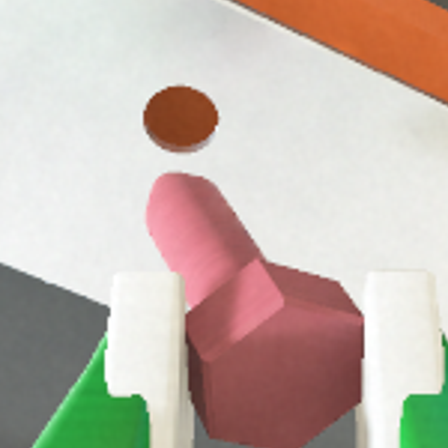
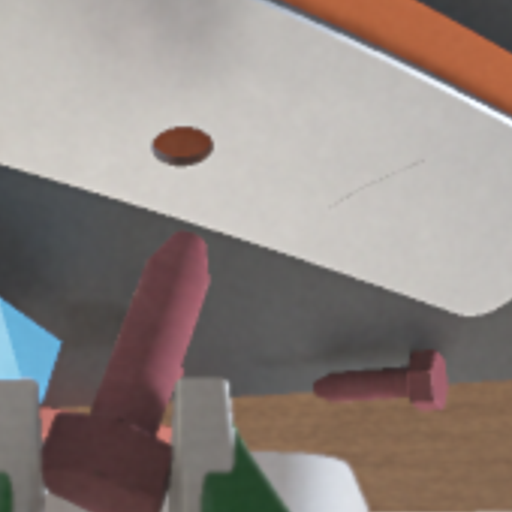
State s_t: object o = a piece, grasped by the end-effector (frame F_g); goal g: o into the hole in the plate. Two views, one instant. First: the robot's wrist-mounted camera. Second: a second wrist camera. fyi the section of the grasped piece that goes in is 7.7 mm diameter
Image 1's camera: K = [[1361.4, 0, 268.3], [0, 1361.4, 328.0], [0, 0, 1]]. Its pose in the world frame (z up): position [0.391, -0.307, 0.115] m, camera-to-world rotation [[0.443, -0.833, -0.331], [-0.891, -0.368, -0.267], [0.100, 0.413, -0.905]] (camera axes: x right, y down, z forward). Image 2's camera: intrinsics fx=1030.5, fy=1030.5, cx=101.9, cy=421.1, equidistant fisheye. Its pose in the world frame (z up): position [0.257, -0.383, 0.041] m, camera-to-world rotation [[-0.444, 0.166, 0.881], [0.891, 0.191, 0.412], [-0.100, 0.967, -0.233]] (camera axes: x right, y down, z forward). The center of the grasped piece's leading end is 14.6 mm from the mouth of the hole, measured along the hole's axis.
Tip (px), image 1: [171, 191]
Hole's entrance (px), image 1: [181, 120]
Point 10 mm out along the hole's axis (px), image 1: [175, 167]
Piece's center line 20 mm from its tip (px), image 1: [236, 295]
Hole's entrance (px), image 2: [182, 147]
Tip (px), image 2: [188, 241]
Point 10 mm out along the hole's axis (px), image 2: [186, 210]
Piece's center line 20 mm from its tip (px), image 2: [136, 388]
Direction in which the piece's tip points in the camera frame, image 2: [0.32, -0.88, 0.36]
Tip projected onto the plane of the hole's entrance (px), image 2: [183, 147]
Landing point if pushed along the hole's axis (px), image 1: [180, 119]
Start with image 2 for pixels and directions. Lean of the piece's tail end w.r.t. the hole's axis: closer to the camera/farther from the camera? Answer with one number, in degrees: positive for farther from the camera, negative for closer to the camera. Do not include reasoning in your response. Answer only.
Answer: 1.0
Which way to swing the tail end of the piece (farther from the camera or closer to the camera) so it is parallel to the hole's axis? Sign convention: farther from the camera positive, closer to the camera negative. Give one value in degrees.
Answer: -1.0
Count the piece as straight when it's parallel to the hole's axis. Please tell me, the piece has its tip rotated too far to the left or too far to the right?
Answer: Too far to the right.
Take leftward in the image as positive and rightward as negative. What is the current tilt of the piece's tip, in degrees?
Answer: -19.2°
